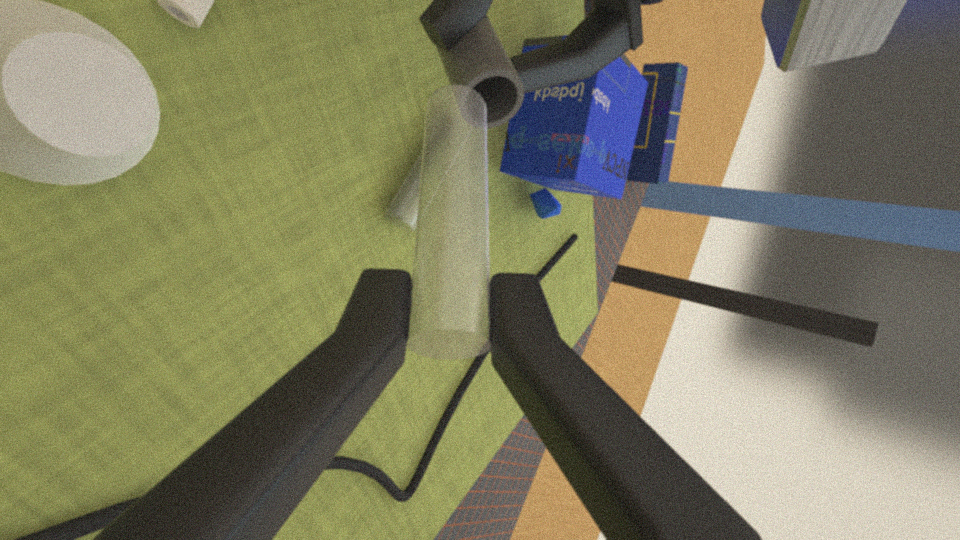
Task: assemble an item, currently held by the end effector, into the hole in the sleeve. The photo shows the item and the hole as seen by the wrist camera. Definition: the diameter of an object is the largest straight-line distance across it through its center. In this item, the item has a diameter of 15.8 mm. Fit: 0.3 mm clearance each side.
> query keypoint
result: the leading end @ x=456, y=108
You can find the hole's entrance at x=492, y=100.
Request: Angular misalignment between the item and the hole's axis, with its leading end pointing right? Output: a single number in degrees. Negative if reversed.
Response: +14
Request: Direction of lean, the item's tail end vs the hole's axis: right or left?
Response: left
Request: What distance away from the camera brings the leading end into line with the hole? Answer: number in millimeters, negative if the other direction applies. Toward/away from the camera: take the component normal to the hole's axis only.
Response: +13.8
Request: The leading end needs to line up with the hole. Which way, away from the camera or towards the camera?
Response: away
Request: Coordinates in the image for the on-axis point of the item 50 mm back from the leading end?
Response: x=451, y=270
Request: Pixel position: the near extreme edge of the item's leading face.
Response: x=446, y=86
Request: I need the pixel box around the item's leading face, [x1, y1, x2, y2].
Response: [429, 84, 483, 129]
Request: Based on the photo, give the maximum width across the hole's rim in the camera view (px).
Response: 55 px
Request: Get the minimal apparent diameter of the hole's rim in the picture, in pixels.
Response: 43 px
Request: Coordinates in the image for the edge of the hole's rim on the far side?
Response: x=499, y=120
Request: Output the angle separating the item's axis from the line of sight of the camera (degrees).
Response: 39°
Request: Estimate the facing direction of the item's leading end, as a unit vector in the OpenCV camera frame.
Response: [-0.01, -0.86, 0.51]
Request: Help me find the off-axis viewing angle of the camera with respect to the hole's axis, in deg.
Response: 40°
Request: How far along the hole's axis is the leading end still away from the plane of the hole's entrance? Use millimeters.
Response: 13.3 mm
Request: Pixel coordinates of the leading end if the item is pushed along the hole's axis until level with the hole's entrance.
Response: x=445, y=78
